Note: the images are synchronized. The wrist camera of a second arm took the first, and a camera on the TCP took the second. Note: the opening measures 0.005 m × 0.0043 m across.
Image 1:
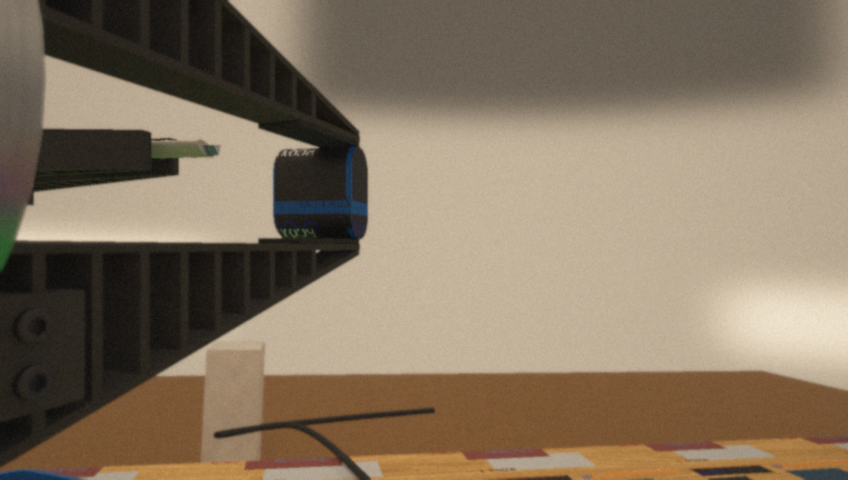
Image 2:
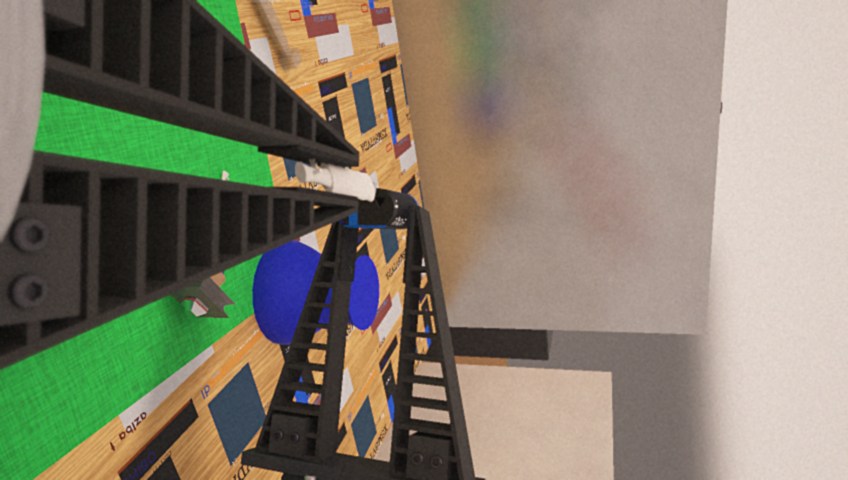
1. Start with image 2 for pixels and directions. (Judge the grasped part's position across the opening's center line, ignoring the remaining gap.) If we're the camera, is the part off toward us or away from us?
toward us
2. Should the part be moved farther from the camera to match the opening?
Yes
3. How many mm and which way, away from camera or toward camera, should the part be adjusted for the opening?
9.5 mm away from the camera.
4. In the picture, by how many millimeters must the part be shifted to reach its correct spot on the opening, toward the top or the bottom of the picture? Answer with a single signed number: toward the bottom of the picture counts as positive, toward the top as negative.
+4.2 mm
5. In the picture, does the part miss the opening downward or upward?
It misses upward in the picture.
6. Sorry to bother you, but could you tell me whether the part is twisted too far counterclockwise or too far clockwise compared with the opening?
Counterclockwise
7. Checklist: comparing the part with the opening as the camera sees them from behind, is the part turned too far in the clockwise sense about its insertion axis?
No
